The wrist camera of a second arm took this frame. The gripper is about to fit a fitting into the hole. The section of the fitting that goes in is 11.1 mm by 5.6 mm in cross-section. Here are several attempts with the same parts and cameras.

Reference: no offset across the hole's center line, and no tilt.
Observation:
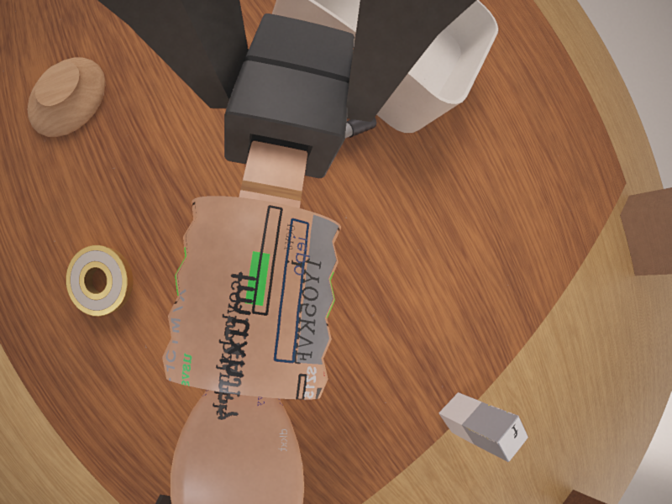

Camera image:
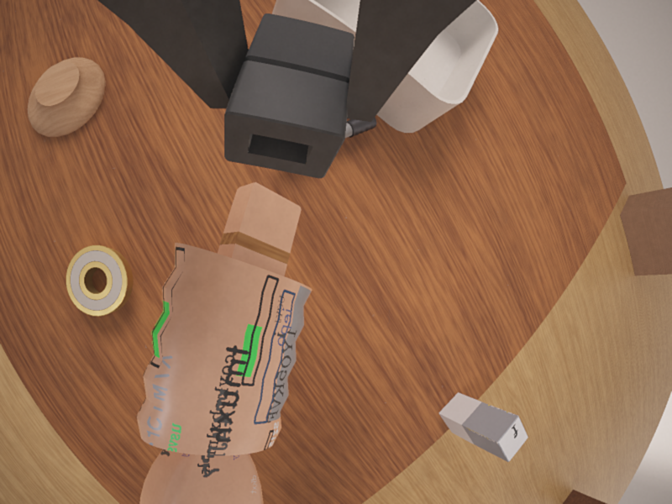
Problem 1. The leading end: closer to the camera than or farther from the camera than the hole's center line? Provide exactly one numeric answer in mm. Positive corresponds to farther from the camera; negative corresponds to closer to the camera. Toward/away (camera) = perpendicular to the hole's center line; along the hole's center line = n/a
-1.9
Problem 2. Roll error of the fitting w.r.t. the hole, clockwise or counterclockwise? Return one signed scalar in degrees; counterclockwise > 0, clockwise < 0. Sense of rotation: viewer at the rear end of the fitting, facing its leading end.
-32
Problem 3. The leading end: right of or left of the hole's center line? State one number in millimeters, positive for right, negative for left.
0.1
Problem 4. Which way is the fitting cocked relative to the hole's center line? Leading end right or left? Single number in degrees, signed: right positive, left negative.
6
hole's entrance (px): (279, 149)
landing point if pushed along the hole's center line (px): (280, 144)
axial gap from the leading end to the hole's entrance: 11.9 mm

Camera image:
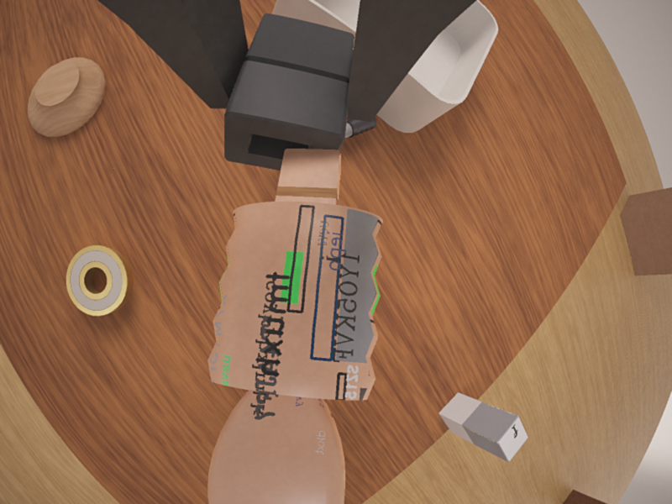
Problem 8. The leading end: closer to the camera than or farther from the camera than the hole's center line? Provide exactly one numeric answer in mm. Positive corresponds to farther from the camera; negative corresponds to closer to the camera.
0.3
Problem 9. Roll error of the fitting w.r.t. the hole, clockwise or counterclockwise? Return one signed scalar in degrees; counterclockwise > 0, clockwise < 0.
19
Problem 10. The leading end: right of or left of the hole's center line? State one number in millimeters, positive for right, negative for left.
7.3
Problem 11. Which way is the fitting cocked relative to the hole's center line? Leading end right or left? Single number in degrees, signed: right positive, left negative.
0
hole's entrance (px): (279, 149)
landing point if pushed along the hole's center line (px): (314, 155)
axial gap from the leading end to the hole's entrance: 0.3 mm

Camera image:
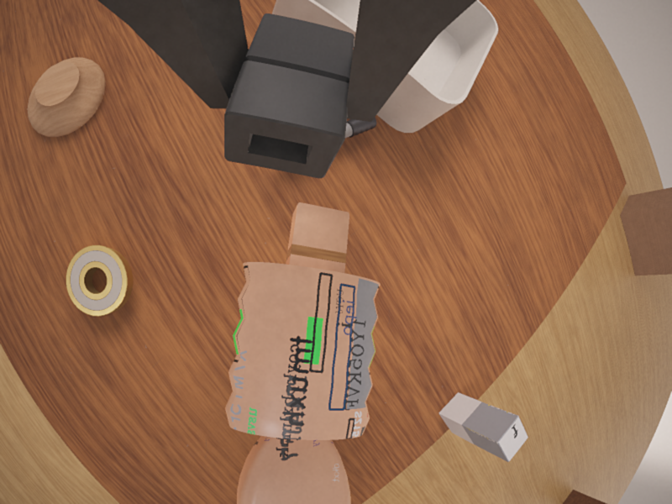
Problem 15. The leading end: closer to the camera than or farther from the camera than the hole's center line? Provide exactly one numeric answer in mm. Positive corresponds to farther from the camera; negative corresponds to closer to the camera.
7.6
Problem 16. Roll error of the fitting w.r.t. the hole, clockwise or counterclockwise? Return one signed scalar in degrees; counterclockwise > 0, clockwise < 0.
-1
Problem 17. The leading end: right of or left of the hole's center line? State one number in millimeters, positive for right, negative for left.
10.6
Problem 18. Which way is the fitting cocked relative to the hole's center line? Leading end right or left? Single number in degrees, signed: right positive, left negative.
0
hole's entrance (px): (279, 149)
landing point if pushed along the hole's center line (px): (325, 175)
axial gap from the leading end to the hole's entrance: 9.2 mm

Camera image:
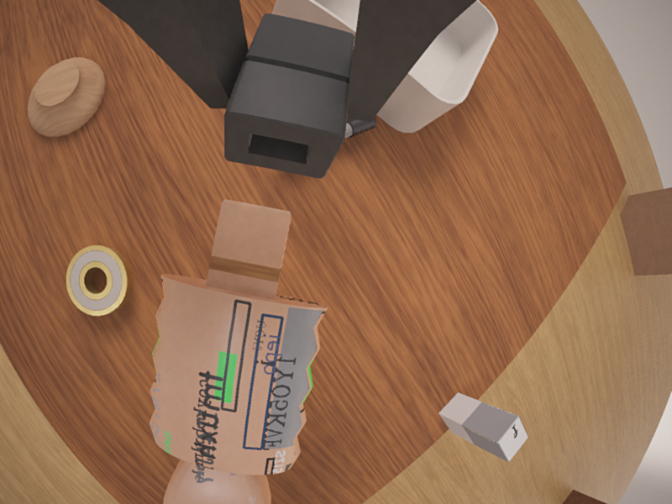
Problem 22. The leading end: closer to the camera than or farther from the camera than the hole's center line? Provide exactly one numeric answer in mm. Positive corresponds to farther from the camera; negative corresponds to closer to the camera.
-7.0
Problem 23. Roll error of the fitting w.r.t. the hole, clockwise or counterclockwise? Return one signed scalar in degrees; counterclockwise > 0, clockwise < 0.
6
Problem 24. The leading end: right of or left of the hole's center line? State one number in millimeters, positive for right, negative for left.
-1.7
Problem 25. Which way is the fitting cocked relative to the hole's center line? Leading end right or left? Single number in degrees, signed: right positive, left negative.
2
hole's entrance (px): (279, 149)
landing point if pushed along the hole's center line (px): (275, 127)
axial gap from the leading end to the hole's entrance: 16.7 mm

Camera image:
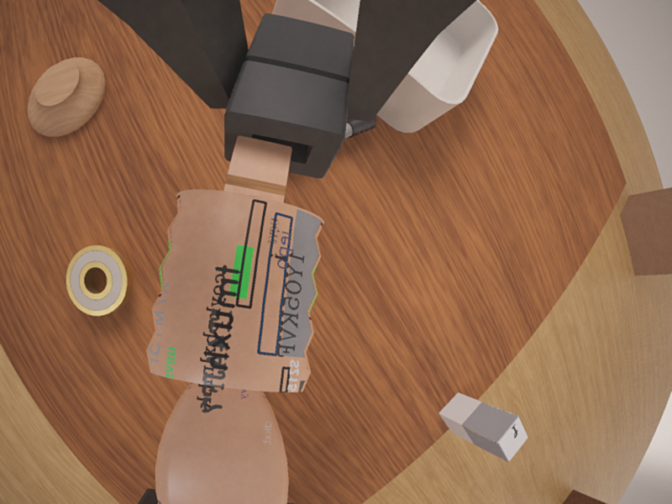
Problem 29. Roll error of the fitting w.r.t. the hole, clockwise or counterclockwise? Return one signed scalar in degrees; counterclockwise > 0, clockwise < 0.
-3
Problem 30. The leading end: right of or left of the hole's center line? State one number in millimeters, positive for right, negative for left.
-3.3
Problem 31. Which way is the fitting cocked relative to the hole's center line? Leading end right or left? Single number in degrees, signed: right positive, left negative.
-1
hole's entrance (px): (279, 149)
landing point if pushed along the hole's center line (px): (263, 147)
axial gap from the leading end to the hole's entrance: 0.2 mm

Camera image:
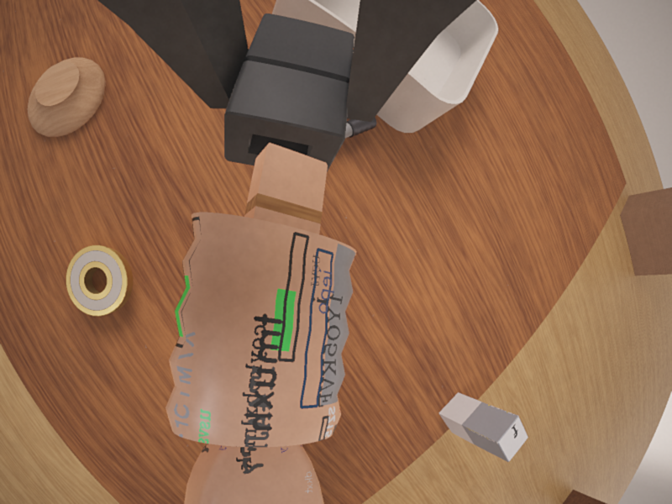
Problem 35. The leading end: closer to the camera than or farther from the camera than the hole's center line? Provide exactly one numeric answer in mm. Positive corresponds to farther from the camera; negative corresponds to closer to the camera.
-8.5
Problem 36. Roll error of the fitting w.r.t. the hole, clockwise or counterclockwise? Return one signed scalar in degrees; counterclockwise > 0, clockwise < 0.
-16
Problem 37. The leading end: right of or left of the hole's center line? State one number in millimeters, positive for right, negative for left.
2.7
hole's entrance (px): (279, 149)
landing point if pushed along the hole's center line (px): (297, 126)
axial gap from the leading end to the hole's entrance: 7.2 mm

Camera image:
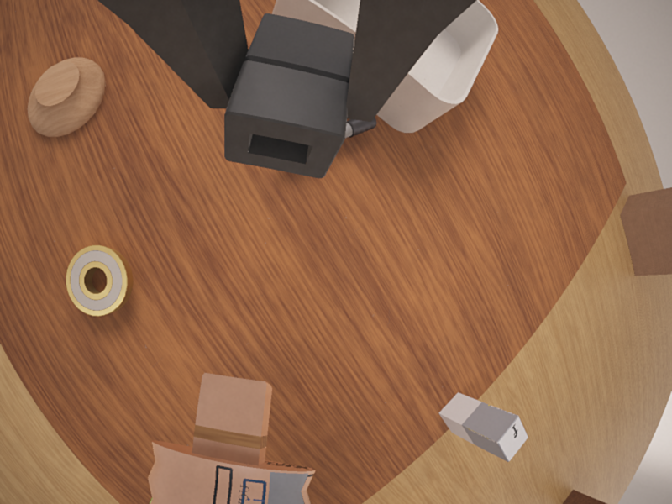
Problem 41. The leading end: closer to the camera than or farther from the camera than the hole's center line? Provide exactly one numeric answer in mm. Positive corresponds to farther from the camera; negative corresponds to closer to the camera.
1.3
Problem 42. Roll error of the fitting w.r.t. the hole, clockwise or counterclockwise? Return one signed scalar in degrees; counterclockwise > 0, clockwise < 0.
16
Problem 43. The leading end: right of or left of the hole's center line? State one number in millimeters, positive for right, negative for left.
-1.0
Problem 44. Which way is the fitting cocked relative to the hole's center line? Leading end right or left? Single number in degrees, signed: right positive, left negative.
2
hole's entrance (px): (279, 149)
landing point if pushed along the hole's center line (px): (273, 151)
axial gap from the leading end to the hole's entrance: 44.7 mm
